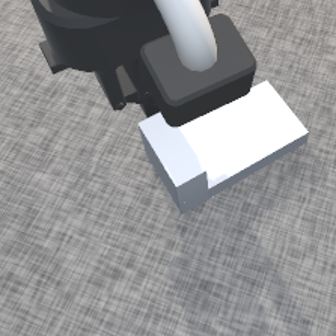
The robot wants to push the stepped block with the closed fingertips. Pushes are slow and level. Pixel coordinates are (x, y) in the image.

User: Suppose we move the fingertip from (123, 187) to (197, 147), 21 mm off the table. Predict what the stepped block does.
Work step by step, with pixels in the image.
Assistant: In the image, it goes mostly right.
The center of mass is at (213, 146). Projected to the push's height, it's at (212, 138).
The push's line passes through the center of mass.
Pushing right, through the center of mass, slides it with almost no turn.
Answer: It slides along with almost no turn.
